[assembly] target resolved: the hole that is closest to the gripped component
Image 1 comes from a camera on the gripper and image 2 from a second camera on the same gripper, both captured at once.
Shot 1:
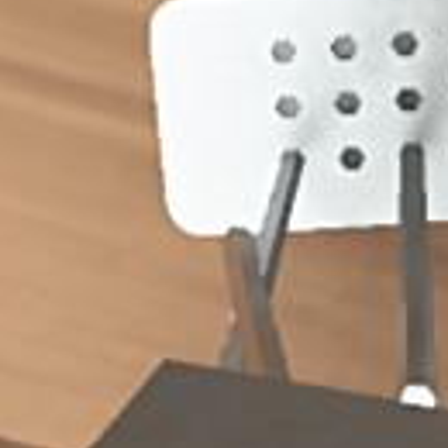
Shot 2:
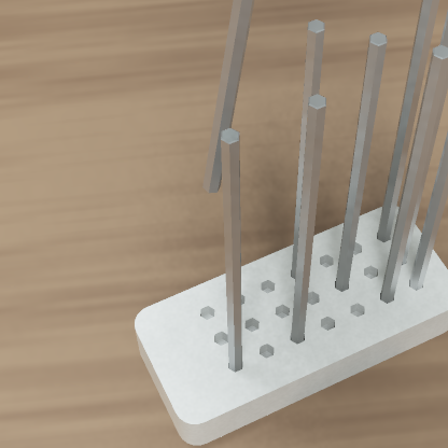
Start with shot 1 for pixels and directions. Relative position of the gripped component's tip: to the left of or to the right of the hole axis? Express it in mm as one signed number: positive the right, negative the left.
-0.5

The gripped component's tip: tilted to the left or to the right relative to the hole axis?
left

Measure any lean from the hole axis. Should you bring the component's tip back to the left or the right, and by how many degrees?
The right, 9.2°

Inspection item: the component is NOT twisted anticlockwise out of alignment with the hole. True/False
True

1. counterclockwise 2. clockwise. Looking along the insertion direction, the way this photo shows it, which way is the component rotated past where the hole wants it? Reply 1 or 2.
2

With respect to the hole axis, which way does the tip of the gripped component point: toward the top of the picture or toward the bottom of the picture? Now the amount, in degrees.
1.2° down
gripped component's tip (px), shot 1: (237, 240)
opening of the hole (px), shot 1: (287, 107)
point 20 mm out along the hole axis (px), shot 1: (274, 146)
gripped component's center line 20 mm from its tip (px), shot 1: (253, 312)
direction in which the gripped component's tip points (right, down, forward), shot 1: [-0.18, -0.24, 0.96]
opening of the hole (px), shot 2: (221, 338)
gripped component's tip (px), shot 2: (211, 187)
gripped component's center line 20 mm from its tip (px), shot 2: (226, 102)
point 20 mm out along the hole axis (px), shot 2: (219, 290)
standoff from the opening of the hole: 54.8 mm
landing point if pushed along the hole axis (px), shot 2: (219, 338)
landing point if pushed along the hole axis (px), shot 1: (284, 106)
